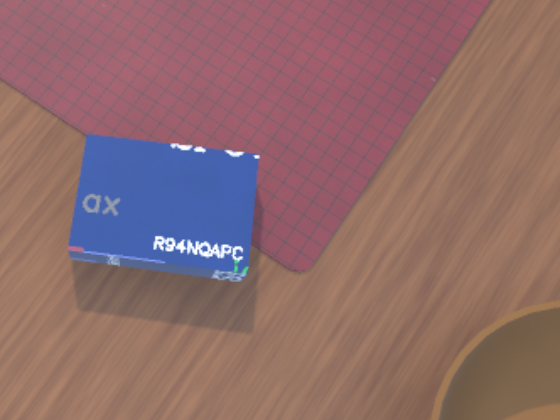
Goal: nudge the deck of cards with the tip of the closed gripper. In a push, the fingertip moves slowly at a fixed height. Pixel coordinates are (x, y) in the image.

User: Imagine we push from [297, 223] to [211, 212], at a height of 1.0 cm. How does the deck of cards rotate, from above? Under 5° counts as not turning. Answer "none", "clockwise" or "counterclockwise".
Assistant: none

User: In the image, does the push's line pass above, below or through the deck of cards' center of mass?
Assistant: Through it

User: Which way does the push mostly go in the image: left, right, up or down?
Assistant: left
